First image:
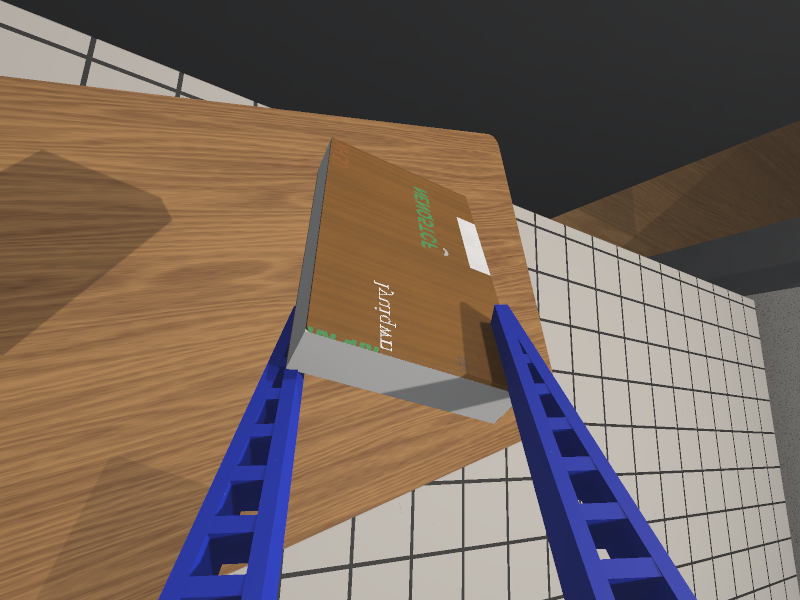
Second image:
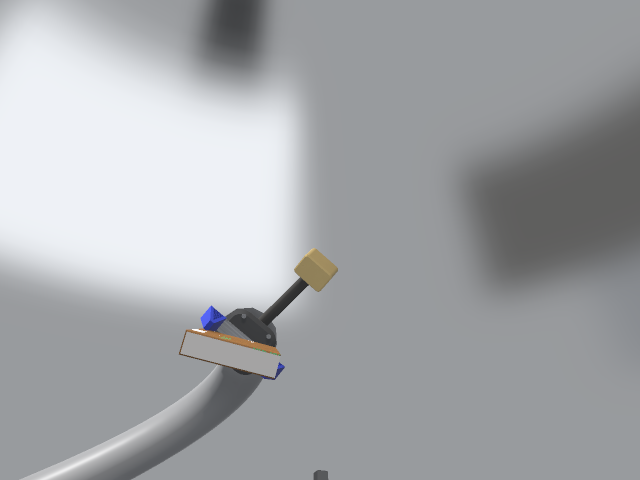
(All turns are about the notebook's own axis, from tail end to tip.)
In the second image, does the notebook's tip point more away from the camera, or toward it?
toward
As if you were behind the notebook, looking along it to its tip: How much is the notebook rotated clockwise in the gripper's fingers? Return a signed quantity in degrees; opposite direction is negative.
24
